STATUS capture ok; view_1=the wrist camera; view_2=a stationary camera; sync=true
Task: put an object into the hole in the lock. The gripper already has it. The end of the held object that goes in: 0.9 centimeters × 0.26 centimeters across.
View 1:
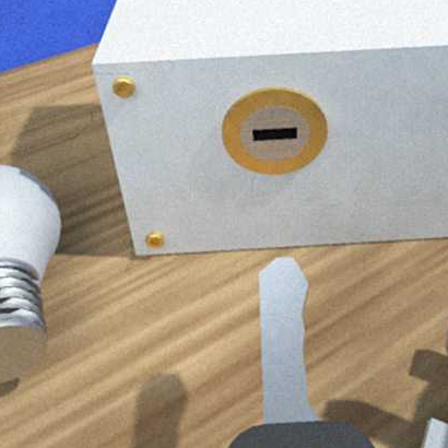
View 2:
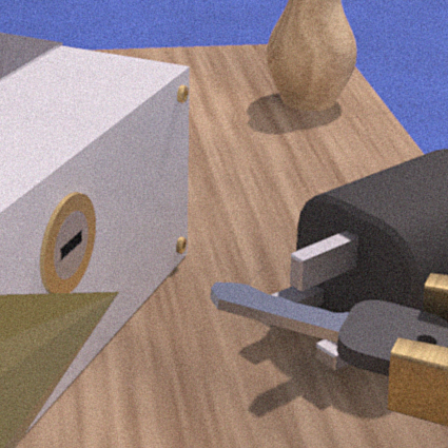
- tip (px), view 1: (284, 262)
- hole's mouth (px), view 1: (274, 134)
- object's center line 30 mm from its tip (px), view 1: (298, 440)
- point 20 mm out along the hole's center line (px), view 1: (279, 197)
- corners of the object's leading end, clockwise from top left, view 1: (276, 257), (292, 257), (292, 266), (276, 267)
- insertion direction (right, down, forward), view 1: [-0.04, -0.55, 0.83]
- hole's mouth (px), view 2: (71, 245)
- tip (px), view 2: (213, 290)
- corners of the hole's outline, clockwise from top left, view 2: (60, 248), (81, 229), (82, 241), (60, 261)
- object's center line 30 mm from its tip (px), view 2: (352, 328)
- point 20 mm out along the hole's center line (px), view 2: (155, 264)
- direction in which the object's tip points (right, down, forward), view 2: [-0.92, -0.22, 0.32]
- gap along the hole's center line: 0.0330 m
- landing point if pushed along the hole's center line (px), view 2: (72, 257)
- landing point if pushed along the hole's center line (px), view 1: (275, 145)
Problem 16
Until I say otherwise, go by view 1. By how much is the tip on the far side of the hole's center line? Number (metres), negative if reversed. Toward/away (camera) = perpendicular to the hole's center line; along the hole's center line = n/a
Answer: +0.0031
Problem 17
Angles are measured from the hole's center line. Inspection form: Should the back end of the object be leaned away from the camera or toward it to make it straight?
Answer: The back end should be leaned 3° toward the camera.
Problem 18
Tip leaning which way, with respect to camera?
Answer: Toward the camera.
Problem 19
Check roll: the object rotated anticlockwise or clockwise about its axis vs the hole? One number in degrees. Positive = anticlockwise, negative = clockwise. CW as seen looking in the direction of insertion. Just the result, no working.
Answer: -1
